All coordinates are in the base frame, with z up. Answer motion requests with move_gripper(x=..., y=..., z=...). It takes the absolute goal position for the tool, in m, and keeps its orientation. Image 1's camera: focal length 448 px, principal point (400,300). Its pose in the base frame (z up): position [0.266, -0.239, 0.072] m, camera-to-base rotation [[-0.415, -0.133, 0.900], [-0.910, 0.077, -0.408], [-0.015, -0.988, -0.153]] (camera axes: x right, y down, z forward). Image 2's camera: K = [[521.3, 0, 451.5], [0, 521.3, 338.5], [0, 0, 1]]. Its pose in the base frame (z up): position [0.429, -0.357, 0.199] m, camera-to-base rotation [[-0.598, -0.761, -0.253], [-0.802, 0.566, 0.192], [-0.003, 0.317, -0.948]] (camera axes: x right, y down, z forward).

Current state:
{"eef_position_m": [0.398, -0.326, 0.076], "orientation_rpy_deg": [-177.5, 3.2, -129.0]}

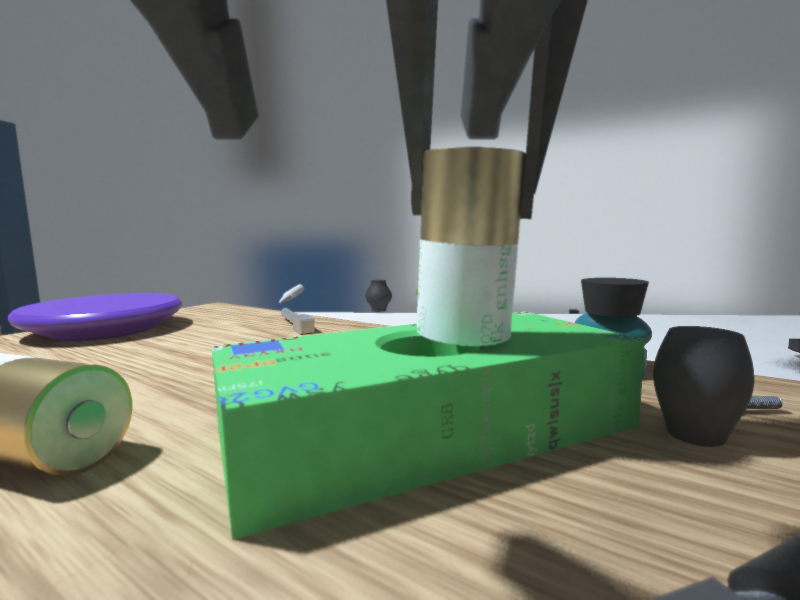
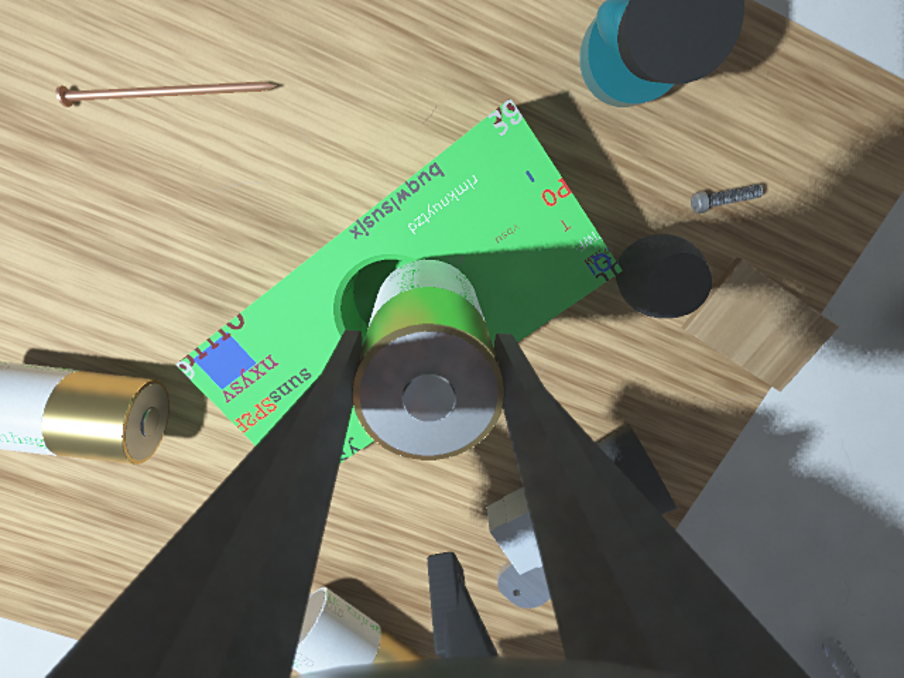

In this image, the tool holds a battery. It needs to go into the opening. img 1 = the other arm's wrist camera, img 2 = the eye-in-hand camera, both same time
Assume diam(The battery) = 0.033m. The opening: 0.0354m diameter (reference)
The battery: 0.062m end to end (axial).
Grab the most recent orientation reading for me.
[-177.5, 3.2, -129.0]
